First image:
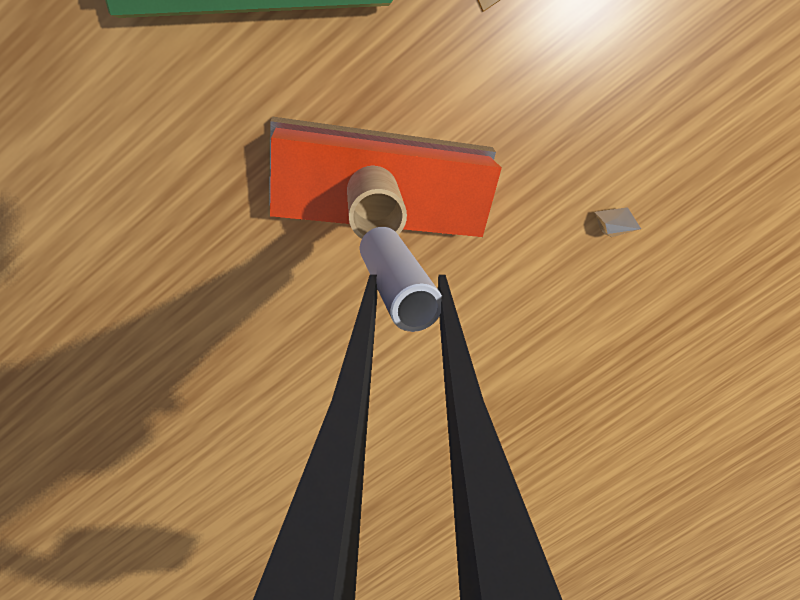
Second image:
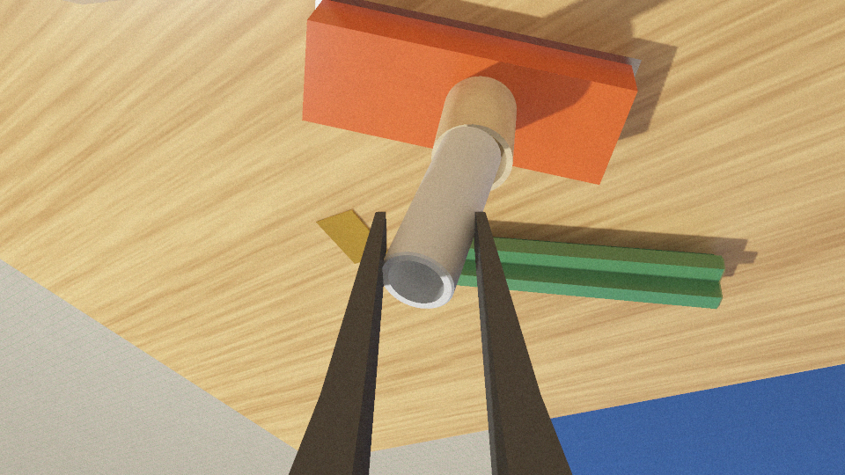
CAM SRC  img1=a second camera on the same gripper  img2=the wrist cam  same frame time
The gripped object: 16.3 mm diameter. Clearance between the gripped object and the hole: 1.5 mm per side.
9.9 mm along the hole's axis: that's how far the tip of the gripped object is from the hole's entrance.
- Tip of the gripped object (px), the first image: (380, 247)
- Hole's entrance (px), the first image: (378, 217)
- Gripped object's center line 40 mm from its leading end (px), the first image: (409, 295)
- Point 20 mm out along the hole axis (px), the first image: (382, 238)
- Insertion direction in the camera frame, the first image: [-0.13, -0.53, 0.84]
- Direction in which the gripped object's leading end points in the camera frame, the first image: [-0.27, -0.46, 0.85]
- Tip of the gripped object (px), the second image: (470, 153)
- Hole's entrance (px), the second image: (471, 160)
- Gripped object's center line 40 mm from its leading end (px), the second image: (427, 255)
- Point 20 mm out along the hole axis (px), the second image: (464, 201)
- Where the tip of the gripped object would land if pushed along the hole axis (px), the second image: (473, 134)
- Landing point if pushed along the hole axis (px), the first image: (378, 236)
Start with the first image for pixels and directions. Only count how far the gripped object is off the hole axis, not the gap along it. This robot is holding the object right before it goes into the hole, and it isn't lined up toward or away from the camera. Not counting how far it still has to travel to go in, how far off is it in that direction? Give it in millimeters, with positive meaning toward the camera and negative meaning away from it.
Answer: -8 mm
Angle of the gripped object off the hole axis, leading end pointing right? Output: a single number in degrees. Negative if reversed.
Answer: -9
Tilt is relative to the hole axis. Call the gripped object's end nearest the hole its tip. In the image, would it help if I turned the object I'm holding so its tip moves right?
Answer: Yes
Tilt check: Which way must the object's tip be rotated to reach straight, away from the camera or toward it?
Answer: The tip must be rotated 2° toward the camera.
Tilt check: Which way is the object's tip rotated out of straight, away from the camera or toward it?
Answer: The tip is rotated 2° away from the camera.
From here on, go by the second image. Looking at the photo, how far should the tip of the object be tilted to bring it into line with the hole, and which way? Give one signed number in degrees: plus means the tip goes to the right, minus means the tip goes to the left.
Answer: -8°
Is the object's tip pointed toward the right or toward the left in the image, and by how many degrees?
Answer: Toward the right, 8°
